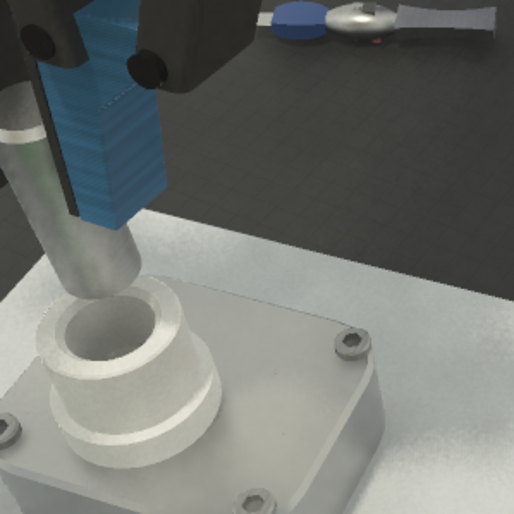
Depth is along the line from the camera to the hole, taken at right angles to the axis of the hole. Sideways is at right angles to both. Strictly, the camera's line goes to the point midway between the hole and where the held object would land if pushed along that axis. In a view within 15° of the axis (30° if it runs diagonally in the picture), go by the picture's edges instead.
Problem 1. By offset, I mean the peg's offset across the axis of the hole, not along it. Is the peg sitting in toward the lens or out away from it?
out
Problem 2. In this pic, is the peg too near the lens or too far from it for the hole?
Too far
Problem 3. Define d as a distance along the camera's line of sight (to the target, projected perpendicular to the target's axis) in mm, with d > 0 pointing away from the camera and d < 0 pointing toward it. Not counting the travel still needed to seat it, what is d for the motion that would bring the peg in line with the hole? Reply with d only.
-7.0
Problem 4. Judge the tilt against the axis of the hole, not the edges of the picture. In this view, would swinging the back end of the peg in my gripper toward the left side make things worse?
Yes
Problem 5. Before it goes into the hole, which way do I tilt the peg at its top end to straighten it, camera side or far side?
Far side
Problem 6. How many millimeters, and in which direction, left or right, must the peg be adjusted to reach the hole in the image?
2.0 mm, left
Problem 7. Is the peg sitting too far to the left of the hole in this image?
No
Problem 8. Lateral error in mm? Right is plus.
2.0 mm
